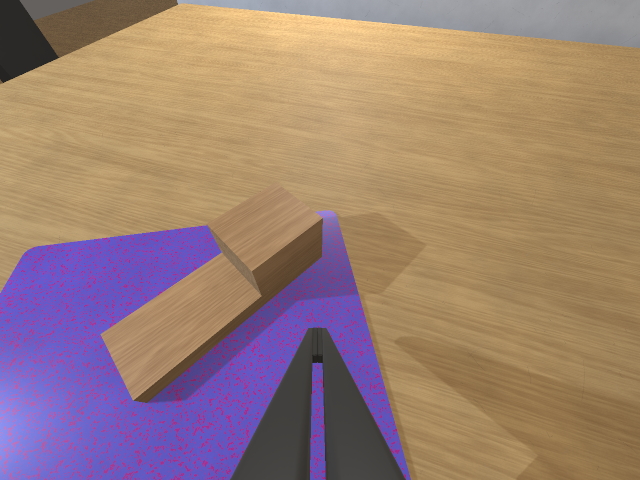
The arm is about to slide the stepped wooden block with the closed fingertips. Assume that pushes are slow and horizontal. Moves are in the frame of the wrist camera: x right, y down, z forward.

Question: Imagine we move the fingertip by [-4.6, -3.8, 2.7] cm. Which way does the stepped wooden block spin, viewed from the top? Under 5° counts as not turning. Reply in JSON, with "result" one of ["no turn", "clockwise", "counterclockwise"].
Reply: {"result": "no turn"}

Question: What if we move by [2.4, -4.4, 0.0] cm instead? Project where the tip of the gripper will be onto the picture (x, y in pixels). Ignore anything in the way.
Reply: [358, 256]

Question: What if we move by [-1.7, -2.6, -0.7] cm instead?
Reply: [286, 288]
